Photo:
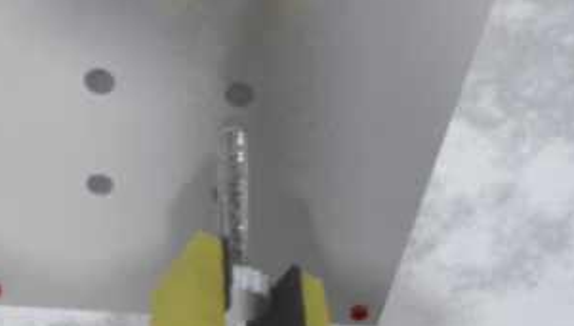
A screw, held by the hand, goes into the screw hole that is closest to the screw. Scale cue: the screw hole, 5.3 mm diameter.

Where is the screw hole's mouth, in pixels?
(239, 95)
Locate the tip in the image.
(233, 136)
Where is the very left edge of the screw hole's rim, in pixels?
(224, 95)
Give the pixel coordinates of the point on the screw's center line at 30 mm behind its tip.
(233, 287)
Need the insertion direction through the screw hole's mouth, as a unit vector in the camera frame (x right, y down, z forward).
[-0.06, -0.80, 0.60]
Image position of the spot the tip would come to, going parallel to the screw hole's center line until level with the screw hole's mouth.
(232, 107)
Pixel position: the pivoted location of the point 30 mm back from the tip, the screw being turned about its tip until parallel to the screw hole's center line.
(235, 266)
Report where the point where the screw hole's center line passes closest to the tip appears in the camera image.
(240, 123)
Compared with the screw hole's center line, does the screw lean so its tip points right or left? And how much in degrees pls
right, 1°
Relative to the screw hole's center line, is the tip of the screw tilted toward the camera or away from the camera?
toward
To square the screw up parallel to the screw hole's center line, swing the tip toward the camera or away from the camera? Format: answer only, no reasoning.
away
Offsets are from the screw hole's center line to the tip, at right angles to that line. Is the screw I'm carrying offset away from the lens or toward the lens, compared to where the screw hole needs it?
It's offset away from the lens.
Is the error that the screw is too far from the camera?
Yes
